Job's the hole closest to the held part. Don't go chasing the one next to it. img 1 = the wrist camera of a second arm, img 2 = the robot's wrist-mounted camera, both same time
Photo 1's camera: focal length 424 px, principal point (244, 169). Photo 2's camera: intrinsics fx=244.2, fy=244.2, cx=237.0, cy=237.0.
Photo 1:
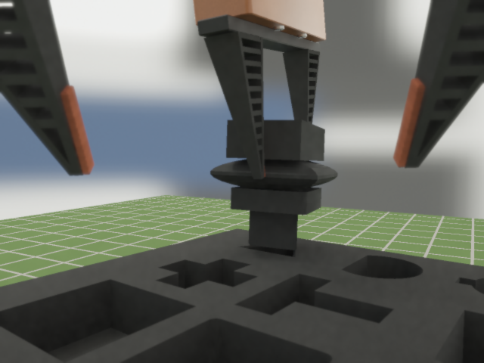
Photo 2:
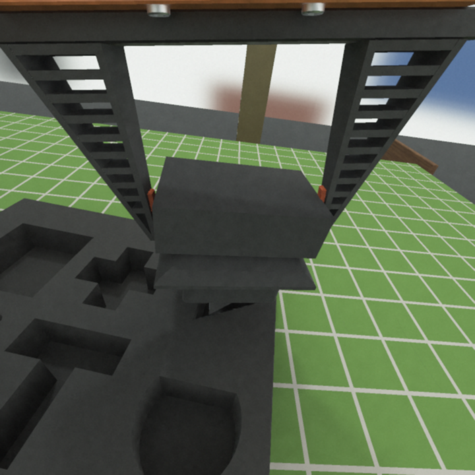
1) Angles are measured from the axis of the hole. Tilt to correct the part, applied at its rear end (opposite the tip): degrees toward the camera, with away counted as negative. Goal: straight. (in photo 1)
2°
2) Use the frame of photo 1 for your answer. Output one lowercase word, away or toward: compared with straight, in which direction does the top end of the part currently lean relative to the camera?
away
